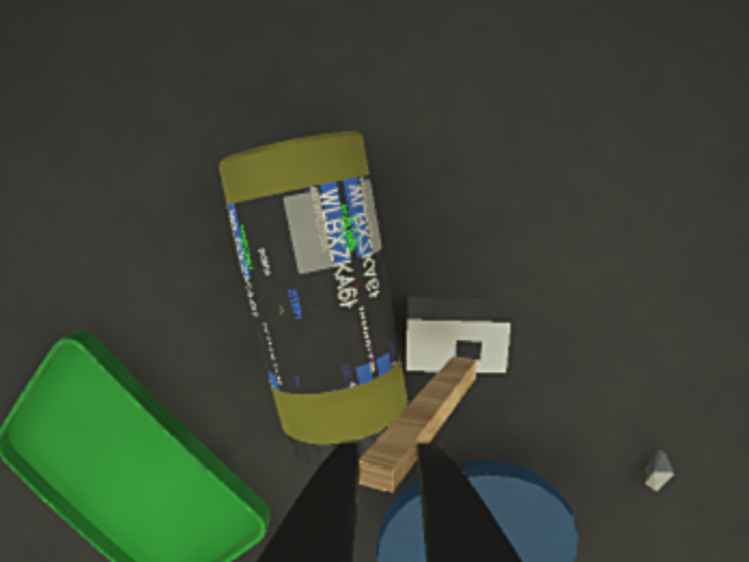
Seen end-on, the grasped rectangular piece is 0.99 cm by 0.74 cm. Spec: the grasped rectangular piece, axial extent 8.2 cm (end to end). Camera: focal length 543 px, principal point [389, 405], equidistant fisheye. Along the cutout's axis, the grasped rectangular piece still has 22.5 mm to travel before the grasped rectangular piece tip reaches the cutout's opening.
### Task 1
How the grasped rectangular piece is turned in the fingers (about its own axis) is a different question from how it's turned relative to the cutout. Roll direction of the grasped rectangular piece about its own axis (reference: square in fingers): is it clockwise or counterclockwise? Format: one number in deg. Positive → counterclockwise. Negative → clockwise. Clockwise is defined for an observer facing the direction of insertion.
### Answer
0
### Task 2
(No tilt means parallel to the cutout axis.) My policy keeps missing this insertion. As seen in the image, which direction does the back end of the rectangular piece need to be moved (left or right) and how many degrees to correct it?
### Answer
Right, 21 degrees
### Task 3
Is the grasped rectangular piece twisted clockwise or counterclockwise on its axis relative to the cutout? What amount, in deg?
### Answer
Counterclockwise, 1°
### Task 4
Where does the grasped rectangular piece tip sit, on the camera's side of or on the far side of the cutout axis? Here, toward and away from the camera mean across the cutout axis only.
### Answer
Camera's side
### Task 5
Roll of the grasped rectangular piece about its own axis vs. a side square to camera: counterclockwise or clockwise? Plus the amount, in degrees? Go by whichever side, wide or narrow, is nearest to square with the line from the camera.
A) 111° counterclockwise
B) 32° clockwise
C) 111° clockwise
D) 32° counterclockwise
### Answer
D
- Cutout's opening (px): [468, 350]
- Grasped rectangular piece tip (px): [464, 366]
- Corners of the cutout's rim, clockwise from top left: [456, 340], [482, 341], [480, 360], [455, 359]
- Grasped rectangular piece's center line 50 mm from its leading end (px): [418, 423]
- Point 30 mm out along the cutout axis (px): [476, 377]
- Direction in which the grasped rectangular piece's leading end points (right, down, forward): [0.40, -0.41, 0.82]
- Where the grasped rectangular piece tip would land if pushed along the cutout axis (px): [459, 347]
